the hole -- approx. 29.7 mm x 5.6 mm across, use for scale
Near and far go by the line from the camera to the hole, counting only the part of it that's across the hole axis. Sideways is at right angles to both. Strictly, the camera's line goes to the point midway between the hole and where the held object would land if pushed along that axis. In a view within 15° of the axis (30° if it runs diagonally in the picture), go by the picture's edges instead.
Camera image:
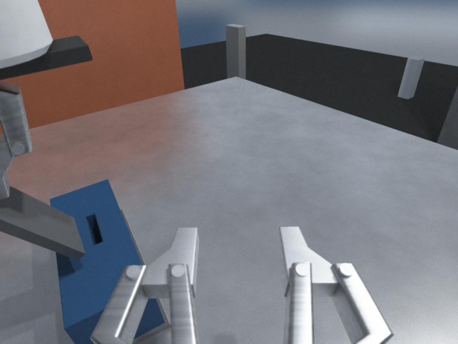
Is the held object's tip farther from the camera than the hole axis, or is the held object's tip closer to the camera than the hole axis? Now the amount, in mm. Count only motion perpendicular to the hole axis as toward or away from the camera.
16.9 mm closer
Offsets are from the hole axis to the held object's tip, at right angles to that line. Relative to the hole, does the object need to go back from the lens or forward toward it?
Back from the lens, 16.9 mm.
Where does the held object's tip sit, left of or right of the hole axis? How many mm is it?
10.4 mm left
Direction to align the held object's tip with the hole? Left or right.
Right
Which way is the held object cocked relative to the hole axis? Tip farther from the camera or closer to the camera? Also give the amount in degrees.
4° farther
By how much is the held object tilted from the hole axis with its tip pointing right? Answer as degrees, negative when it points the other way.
28
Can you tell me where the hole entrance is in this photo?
(93, 228)
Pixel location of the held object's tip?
(76, 237)
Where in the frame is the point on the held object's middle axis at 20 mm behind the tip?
(44, 224)
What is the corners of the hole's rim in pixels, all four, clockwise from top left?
(85, 216), (94, 212), (102, 241), (92, 245)
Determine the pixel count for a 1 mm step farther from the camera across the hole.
1.0
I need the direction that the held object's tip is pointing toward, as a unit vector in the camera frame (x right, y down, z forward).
[0.42, 0.50, 0.76]
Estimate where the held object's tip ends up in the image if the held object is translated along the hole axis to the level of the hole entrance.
(83, 252)
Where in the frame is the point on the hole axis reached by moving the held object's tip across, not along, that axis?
(86, 213)
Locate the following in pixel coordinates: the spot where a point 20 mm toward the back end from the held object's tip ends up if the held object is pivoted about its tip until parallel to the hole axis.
(62, 210)
